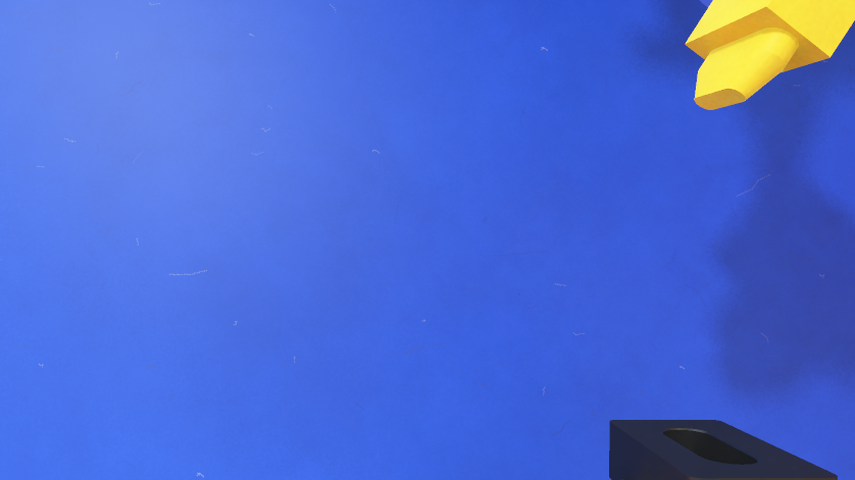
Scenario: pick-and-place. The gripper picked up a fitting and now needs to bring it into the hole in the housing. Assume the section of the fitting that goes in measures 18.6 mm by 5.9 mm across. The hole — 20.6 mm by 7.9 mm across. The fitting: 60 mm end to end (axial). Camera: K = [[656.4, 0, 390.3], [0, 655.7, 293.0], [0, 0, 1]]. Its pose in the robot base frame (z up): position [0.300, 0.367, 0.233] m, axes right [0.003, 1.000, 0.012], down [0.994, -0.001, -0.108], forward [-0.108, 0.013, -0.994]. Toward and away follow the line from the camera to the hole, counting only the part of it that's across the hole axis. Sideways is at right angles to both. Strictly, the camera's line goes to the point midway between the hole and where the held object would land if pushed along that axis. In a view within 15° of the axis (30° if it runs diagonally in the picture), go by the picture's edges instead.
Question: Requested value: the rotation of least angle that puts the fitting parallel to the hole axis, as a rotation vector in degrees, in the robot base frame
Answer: [5, -1, 32]
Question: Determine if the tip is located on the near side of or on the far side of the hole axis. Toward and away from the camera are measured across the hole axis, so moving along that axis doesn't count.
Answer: Far side
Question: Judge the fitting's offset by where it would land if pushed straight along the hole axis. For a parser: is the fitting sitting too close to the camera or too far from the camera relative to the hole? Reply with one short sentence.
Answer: It is too far from the camera.
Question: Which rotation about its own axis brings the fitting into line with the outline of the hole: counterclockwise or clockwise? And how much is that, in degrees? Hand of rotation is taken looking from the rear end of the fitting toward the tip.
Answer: Clockwise, 8°
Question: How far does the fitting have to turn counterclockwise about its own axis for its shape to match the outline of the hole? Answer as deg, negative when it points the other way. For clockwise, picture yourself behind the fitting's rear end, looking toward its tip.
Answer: -8
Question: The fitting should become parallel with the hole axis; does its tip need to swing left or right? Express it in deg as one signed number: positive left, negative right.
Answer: -29
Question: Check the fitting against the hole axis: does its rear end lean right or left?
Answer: Right
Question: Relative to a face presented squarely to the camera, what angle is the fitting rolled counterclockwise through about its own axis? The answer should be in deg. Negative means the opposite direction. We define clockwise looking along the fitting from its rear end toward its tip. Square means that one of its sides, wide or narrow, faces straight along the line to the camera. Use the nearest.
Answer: 24
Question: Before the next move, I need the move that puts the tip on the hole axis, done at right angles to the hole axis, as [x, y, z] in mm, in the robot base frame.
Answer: [0.6, -2.9, 4.0]
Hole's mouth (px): (706, 444)
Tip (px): (718, 99)
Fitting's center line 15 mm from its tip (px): (770, 19)
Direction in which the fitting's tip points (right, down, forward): [-0.54, 0.84, 0.04]
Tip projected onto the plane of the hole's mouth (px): (711, 437)
